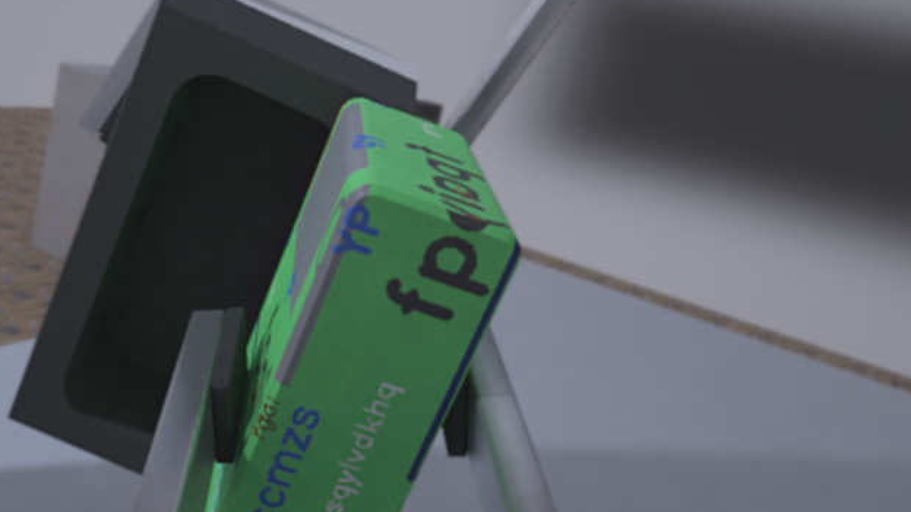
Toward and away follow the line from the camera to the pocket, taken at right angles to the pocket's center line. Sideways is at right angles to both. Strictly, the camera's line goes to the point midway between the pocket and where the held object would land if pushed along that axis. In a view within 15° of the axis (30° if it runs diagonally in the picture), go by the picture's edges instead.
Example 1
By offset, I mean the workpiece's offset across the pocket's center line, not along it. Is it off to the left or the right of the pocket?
right
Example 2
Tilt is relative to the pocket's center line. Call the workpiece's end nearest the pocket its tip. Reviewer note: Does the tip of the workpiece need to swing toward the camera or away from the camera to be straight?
The tip needs to swing 3° toward the camera.
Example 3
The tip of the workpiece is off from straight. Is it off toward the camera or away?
away
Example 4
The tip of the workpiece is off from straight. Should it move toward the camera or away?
toward
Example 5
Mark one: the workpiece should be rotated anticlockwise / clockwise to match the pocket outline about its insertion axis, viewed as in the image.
clockwise
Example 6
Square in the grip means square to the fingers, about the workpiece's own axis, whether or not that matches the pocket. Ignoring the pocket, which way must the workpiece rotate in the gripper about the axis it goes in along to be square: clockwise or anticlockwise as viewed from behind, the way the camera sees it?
anticlockwise
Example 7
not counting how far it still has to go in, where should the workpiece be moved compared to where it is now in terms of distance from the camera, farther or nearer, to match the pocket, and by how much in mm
farther, 8.9 mm
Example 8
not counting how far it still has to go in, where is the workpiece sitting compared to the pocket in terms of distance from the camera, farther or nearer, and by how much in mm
nearer, 8.9 mm
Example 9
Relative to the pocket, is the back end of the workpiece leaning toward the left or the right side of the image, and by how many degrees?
Toward the right side, 6 degrees
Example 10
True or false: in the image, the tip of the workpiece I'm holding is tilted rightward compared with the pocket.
False
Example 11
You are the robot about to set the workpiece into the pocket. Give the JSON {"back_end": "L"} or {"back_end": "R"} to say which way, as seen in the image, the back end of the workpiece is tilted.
{"back_end": "R"}
